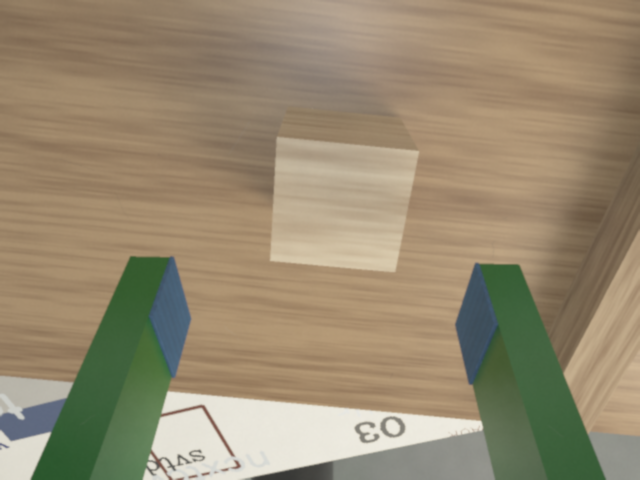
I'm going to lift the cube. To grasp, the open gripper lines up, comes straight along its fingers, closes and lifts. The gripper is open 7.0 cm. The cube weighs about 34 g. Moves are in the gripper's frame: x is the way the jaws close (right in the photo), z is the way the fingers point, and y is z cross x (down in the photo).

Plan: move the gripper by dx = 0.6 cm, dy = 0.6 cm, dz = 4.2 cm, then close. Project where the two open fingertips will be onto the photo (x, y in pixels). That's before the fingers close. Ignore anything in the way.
(236, 205) and (453, 209)

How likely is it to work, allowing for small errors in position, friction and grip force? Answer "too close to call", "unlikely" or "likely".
likely
